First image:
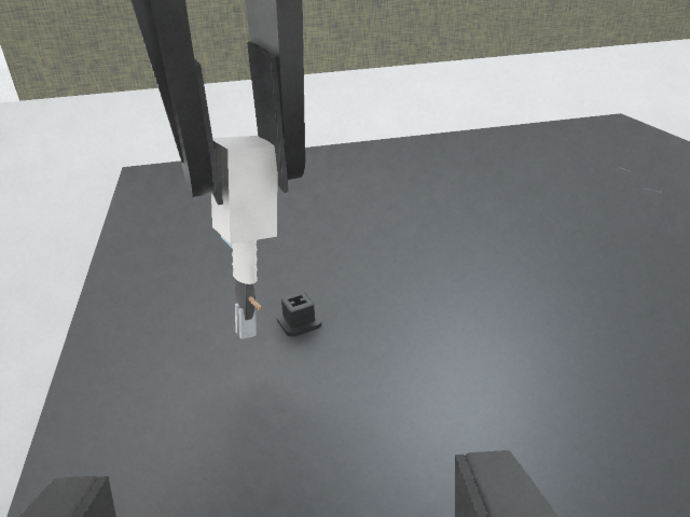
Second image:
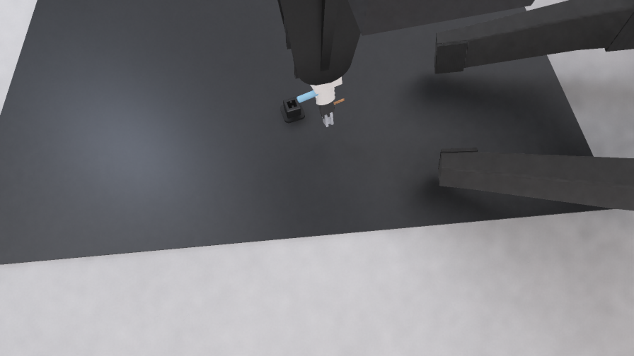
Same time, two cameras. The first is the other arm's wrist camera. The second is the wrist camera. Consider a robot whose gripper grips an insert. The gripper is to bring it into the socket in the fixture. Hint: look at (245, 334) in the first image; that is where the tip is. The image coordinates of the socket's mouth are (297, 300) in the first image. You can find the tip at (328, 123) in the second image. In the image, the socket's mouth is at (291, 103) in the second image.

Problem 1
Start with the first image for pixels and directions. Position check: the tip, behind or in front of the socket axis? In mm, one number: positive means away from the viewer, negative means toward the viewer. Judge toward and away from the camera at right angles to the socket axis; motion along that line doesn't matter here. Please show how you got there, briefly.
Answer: The first image: tip at (245, 334), socket at (297, 300)
The second image: tip at (328, 123), socket at (291, 103)
Let g be the gap along the axis, d the offset away from the first image's camera, and s the offset to the right in the first image
s ≈ -15.7 mm
In the first image it looks -7.5 mm out along the axis: 0.82 g + 0.58 d + 0.03 s = -7.5
In the second image it looks 17.6 mm across the axis (right is positive): -1.0 d + 0.06 s = 17.6
Solving: g = 4.5 mm, d = -18.5 mm
=> -18.5
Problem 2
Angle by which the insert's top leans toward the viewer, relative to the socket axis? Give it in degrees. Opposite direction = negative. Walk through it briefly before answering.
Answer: If it were straight, the insert would be seen about 52° from end-on
It's seen about 58° from end-on
Its top leans 58 - 52 = 6° away from the viewer, so its tip points toward the viewer
=> -6
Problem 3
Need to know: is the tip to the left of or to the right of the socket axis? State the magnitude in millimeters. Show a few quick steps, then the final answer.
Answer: Tip at (245, 334), socket at (297, 300)
Gap along the axis ≈ 4.6 mm
Pushed straight in, it lands at (247, 347)
Its miss has a component of 54.7 px to the left
Scale that way ≈ 3.49 px/mm
Offset = 54.7 / 3.49 = 15.7 mm
=> left, 15.7 mm
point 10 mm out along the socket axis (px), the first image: (294, 273)
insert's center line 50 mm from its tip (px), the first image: (243, 148)
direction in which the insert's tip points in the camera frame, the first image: [-0.06, 0.91, 0.40]
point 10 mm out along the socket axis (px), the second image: (290, 92)
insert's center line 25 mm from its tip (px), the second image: (324, 87)
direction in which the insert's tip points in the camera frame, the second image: [0.10, 0.47, 0.88]
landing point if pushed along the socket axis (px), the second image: (327, 127)
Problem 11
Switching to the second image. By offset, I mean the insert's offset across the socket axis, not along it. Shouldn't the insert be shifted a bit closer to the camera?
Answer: No
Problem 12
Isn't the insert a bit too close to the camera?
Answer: Yes
